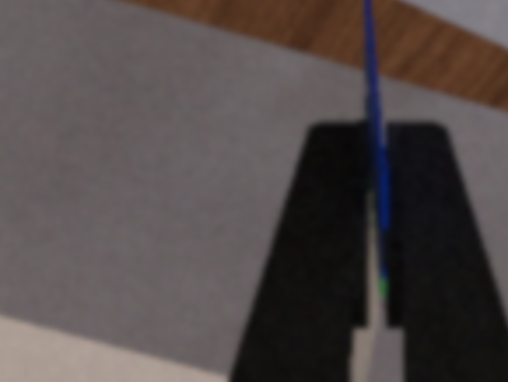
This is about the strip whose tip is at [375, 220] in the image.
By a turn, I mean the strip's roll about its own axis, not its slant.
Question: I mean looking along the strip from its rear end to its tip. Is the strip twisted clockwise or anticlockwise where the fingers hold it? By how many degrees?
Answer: Anticlockwise, 5°
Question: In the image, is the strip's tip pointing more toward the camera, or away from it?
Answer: Away
